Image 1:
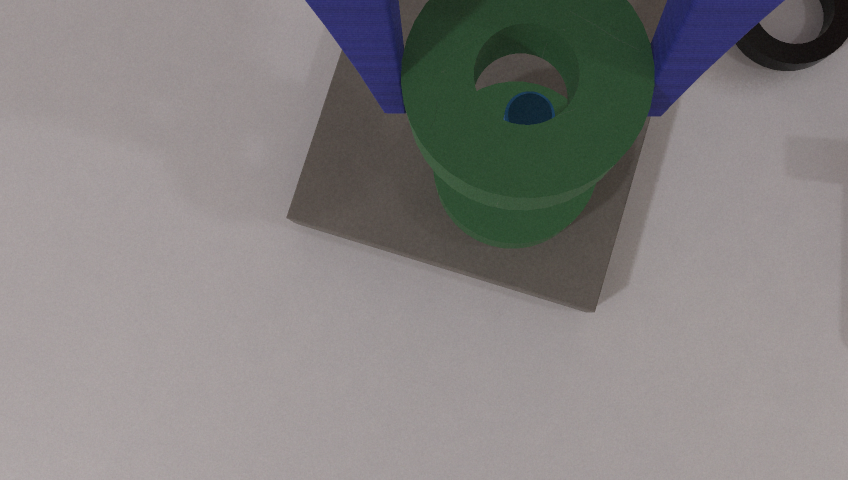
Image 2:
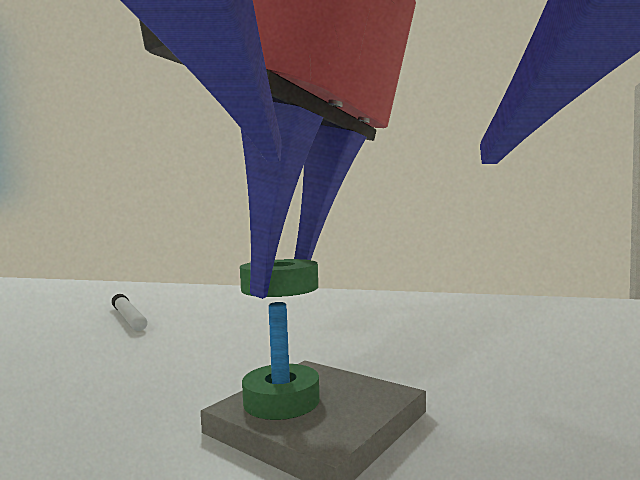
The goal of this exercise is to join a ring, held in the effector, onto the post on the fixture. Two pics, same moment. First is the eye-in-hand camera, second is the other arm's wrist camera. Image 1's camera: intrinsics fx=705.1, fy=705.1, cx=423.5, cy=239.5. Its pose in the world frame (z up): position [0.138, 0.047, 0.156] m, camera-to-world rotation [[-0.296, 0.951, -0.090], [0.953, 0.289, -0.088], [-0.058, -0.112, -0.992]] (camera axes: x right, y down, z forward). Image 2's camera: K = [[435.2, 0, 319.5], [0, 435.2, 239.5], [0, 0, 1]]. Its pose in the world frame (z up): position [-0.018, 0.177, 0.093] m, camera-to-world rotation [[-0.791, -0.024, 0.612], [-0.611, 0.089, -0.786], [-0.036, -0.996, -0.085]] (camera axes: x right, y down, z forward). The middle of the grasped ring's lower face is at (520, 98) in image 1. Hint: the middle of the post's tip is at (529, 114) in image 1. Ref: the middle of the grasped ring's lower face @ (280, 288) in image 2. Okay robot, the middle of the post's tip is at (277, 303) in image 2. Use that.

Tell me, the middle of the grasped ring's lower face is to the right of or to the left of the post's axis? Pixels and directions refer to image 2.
Right
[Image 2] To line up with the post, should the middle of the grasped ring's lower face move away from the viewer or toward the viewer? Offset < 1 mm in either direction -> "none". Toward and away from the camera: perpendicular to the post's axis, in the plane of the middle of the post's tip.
Toward
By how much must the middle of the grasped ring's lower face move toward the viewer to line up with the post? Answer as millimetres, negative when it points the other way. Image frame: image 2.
1.4
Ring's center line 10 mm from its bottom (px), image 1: (526, 74)
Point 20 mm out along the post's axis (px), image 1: (544, 67)
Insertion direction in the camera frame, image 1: [0.06, 0.11, 0.99]
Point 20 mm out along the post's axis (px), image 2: (275, 255)
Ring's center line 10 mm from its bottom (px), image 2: (279, 265)
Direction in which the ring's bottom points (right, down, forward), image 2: [0.04, 1.00, 0.08]
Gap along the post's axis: 5.9 mm
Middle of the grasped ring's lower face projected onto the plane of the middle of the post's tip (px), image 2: (280, 302)
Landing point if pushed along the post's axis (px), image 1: (517, 110)
